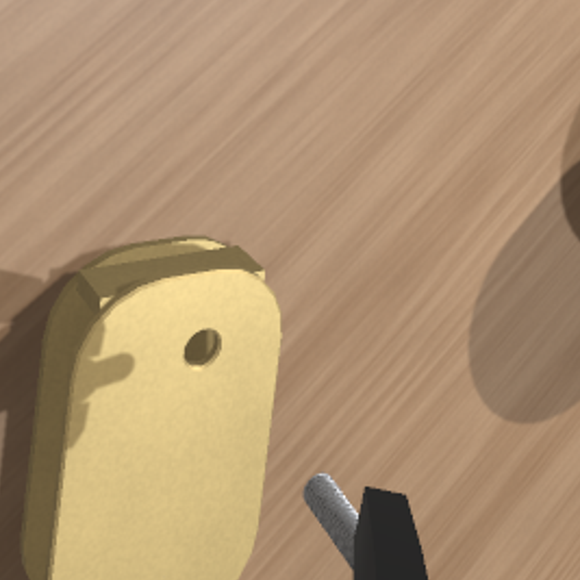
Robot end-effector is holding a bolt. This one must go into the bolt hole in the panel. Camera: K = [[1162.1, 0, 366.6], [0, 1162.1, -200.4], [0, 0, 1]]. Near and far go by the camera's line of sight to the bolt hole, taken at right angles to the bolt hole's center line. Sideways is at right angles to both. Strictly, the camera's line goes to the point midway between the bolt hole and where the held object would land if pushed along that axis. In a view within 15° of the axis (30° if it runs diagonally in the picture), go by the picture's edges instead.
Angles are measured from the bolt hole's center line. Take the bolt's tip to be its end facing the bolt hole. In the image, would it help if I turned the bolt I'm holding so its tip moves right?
No
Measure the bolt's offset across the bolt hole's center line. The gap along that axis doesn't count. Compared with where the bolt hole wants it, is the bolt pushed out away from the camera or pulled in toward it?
Pulled in
